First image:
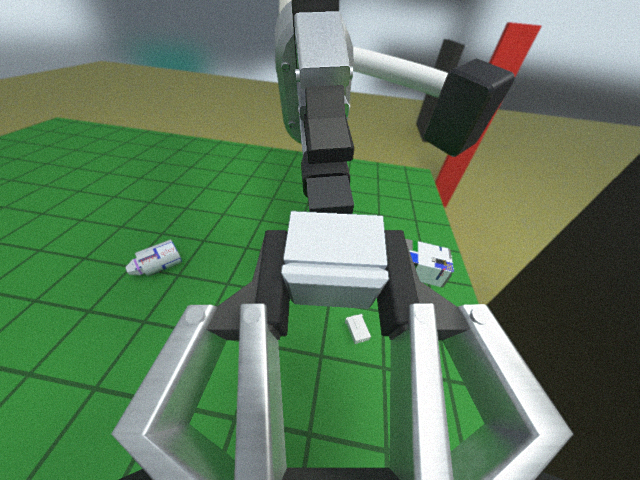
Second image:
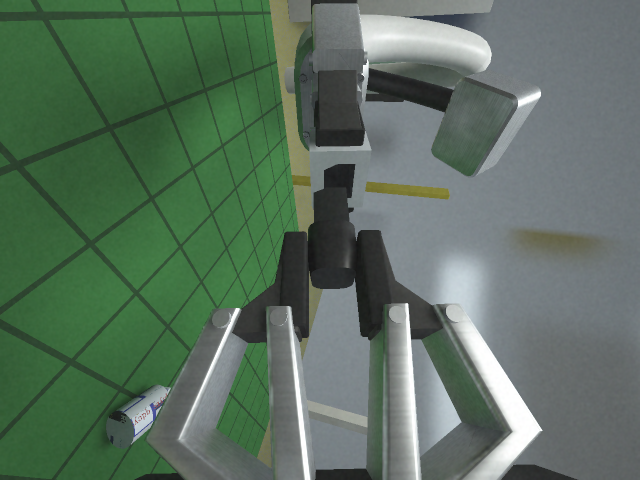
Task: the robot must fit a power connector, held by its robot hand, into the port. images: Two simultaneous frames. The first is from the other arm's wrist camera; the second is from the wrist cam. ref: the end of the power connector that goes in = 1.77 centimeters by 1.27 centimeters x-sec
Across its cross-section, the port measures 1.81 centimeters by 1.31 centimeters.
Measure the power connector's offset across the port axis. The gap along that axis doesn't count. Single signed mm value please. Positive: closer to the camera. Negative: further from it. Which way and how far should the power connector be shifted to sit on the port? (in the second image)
1.0
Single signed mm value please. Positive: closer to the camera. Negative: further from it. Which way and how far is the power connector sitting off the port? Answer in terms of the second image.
-1.0
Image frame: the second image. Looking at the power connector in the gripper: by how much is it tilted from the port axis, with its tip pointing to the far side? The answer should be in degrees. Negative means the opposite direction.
-9
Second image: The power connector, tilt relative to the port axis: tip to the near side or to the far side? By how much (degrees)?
9° to the near side
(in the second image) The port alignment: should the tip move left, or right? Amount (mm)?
4.9 mm right
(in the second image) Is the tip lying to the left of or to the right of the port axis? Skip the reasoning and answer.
Left
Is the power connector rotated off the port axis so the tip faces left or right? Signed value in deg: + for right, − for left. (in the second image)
1
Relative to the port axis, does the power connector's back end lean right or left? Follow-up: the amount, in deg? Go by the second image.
1° left
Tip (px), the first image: (331, 216)
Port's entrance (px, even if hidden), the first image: (334, 234)
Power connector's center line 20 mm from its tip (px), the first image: (325, 181)
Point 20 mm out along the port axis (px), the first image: (336, 193)
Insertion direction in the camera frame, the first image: [-0.06, 0.85, -0.52]
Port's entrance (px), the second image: (338, 182)
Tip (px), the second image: (329, 202)
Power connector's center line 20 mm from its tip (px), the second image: (331, 242)
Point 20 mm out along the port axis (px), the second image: (342, 212)
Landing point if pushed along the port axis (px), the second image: (328, 185)
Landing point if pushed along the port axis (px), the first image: (330, 240)
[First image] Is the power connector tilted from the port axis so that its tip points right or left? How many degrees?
9° right
